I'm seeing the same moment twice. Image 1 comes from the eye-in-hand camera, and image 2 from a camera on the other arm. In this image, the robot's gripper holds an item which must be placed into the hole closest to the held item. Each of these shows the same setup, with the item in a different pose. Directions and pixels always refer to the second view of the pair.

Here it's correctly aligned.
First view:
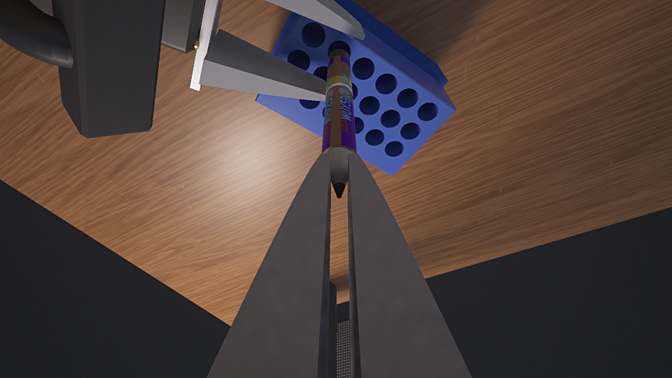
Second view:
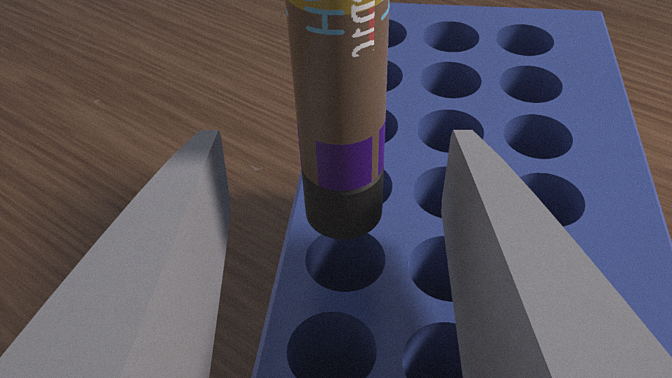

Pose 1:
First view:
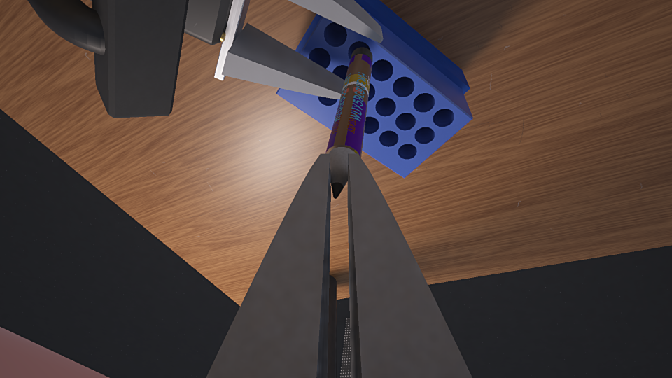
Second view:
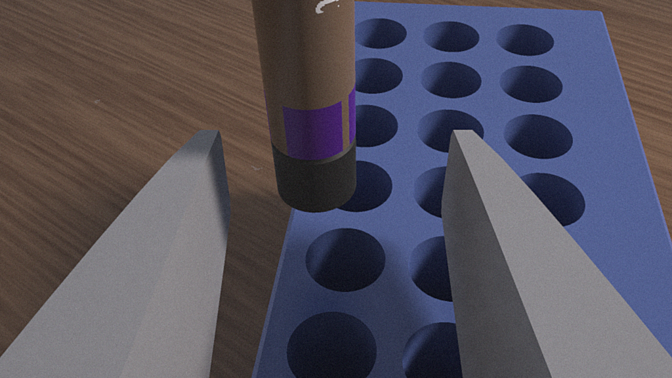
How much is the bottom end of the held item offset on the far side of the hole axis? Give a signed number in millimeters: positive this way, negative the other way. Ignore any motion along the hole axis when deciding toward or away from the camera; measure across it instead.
1
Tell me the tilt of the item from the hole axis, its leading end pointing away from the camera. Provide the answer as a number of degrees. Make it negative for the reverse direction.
0.0
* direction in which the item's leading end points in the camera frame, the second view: [0.03, 0.69, 0.72]

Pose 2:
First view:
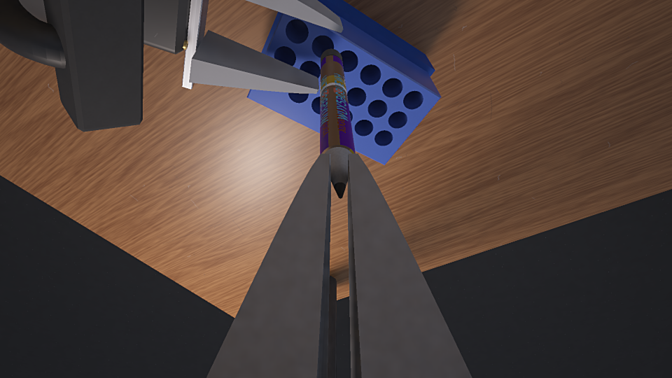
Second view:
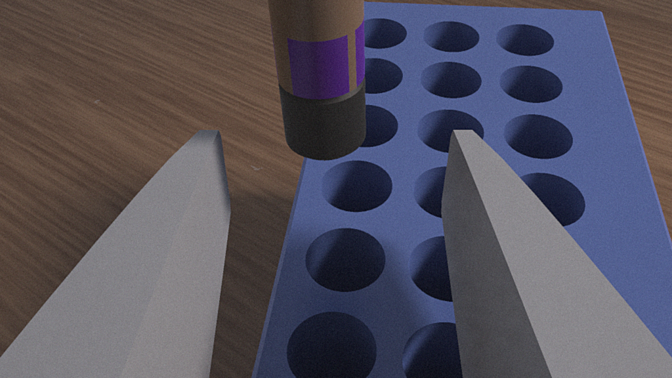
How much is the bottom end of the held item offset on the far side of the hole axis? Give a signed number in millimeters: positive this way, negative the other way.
6
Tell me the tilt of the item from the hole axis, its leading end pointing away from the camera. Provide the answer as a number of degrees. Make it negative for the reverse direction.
-2.3
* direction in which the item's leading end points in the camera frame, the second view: [0.04, 0.72, 0.69]

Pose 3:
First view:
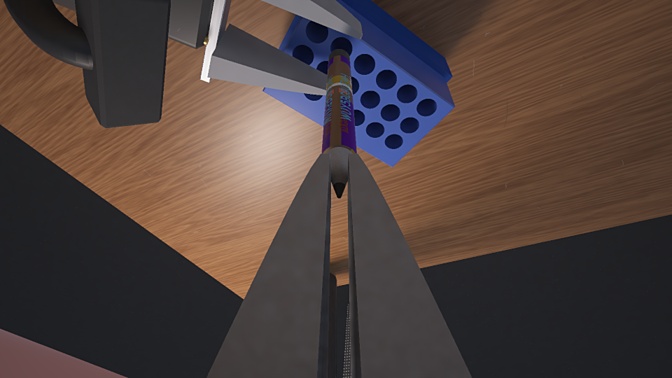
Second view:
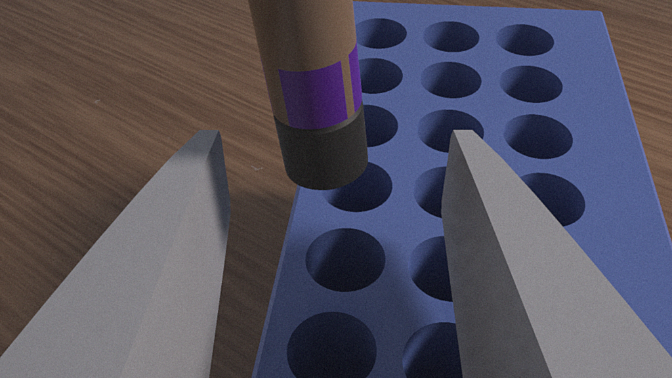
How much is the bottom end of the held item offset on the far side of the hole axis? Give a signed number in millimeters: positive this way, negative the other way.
-1
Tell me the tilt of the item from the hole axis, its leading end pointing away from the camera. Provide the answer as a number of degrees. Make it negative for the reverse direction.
-2.9
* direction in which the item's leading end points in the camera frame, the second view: [0.11, 0.72, 0.68]

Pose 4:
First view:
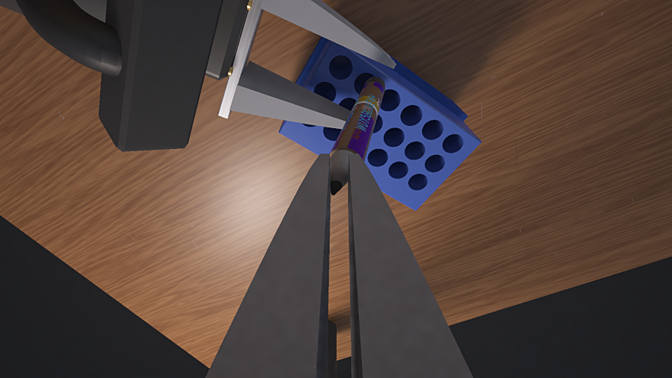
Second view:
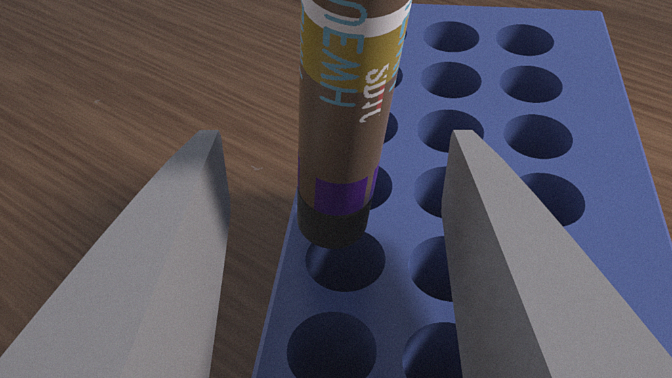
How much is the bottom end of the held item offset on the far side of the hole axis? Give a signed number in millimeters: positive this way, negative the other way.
5
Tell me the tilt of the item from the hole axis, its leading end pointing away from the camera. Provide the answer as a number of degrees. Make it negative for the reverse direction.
10.3
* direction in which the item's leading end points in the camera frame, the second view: [-0.06, 0.55, 0.83]
